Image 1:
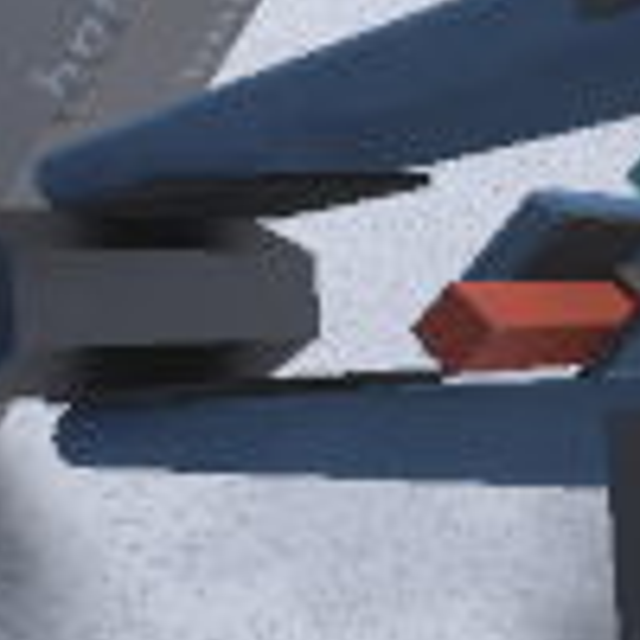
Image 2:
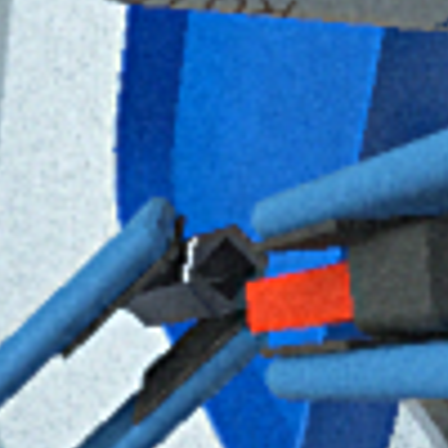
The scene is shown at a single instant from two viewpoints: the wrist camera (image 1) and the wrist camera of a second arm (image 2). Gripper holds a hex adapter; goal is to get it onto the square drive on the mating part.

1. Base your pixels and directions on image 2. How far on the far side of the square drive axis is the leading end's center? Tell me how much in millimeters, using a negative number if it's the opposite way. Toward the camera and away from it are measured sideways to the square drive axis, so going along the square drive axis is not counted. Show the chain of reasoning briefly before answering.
Image 2: leading end at (227, 269), square drive at (271, 306)
Image 1: leading end at (261, 300), square drive at (451, 329)
Let g be the gap along the axis, d the offset away from image 2's camera, and s the offset downward in image 2
s ≈ -6.1 mm
In image 2 it looks 5.2 mm out along the axis: 0.36 g - 0.93 d - 0.05 s = 5.2
In image 1 it looks 15.7 mm out along the axis: 0.48 g + 0.71 d - 0.52 s = 15.7
Solving: g = 21.5 mm, d = 3.1 mm
=> 3.1
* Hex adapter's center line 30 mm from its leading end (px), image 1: (23, 304)
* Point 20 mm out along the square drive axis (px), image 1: (334, 334)
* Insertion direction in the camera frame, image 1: [0.56, -0.04, 0.82]
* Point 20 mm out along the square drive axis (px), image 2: (221, 315)
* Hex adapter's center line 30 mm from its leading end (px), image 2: (167, 285)
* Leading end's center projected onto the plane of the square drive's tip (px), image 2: (283, 254)
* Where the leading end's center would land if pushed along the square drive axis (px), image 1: (392, 298)
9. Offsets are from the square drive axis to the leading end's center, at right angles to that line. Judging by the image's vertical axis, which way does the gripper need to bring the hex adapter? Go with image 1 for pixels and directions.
Down
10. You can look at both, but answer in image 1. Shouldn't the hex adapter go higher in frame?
No
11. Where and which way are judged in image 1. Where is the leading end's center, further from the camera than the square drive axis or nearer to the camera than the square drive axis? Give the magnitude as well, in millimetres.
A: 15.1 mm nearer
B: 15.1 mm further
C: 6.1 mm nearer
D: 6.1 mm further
D
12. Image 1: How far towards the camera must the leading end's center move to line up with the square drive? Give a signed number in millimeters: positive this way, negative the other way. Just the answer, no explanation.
6.1
